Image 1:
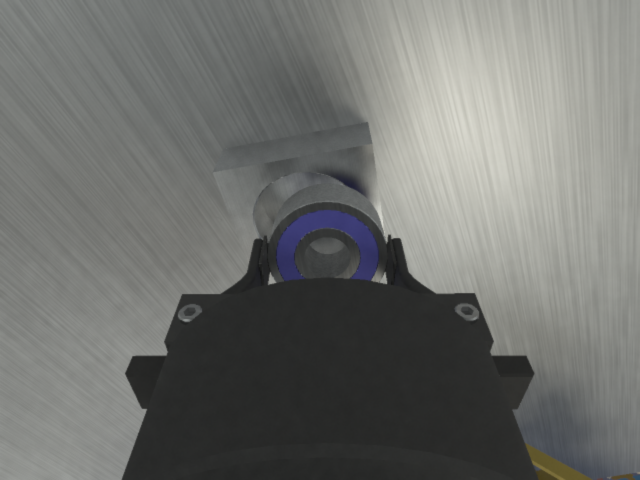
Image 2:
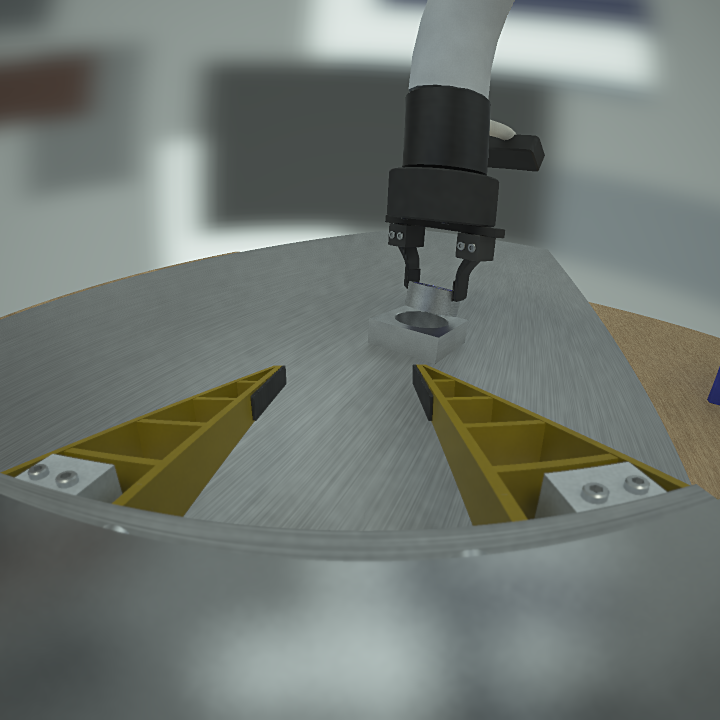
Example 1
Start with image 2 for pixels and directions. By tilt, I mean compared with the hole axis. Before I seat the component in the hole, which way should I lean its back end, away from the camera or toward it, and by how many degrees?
Toward the camera, by 9.8 degrees.
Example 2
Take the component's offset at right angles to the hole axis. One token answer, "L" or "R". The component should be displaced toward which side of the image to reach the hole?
L
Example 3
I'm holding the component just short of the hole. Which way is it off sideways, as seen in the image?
Right.
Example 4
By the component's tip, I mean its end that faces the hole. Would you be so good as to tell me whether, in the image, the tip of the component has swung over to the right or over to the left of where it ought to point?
It has swung 6.4° over to the left.
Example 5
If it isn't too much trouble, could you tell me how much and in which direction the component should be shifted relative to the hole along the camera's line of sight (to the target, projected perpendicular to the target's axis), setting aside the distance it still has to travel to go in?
4.7 mm away from the camera
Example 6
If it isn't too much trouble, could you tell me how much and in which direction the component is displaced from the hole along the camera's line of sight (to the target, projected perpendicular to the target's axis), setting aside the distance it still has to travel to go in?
4.7 mm toward the camera
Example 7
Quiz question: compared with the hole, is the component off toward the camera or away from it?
Toward it
